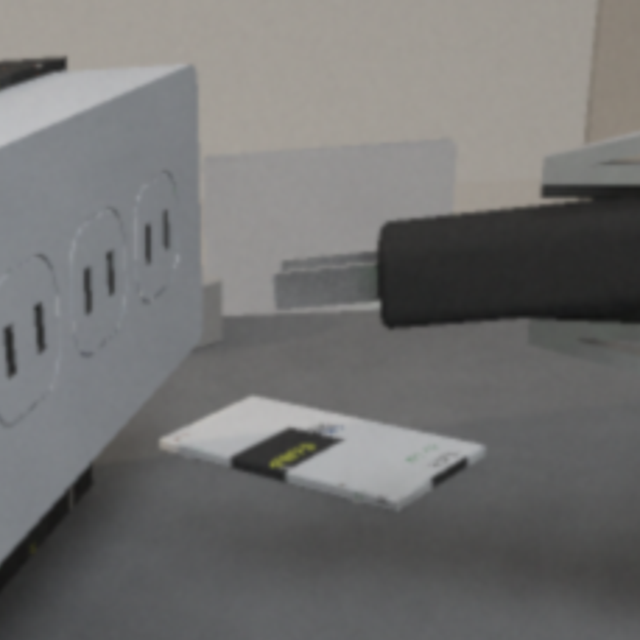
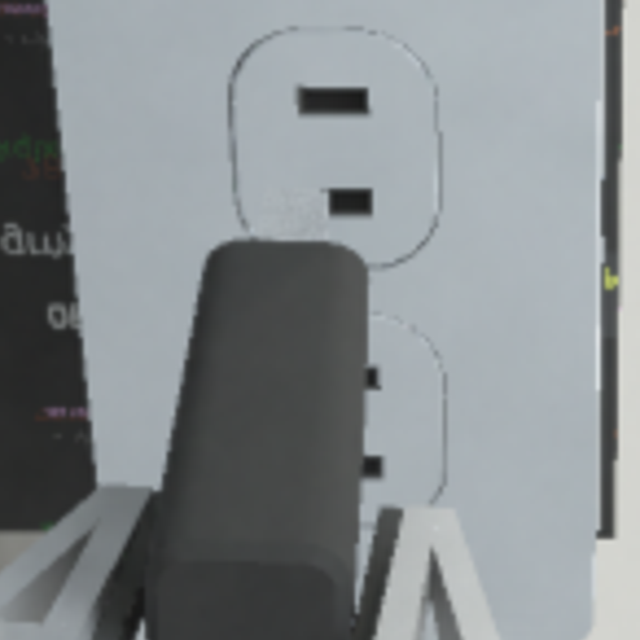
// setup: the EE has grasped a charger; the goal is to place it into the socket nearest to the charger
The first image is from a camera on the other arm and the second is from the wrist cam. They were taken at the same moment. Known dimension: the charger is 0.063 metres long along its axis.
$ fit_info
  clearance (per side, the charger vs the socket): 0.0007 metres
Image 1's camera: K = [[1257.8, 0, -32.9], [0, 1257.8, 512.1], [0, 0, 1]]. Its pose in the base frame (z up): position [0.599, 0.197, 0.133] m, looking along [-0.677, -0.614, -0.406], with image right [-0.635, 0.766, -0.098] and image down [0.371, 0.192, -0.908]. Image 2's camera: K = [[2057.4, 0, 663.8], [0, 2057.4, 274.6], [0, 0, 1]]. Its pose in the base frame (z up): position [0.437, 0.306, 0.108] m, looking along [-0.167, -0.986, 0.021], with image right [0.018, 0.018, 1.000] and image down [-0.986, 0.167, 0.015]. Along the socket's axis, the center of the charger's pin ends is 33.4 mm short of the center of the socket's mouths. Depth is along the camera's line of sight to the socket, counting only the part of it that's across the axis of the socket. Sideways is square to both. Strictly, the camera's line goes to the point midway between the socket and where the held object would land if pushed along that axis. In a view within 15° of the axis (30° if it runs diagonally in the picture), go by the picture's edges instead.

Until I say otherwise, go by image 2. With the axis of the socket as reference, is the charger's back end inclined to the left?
no
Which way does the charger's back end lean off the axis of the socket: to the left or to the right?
right
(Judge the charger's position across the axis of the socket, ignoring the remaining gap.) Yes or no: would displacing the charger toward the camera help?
No
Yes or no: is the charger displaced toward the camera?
Yes
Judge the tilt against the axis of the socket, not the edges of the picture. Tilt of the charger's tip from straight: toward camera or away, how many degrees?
Toward, 5°
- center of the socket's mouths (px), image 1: (99, 281)
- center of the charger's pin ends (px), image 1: (277, 284)
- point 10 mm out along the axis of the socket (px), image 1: (151, 282)
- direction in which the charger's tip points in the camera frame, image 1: [-0.94, 0.03, 0.35]
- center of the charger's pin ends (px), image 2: (297, 247)
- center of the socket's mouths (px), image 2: (335, 152)
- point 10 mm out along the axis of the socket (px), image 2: (323, 184)
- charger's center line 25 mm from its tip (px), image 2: (281, 384)
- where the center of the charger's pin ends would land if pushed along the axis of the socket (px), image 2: (340, 133)
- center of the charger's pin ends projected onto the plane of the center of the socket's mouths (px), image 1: (95, 281)
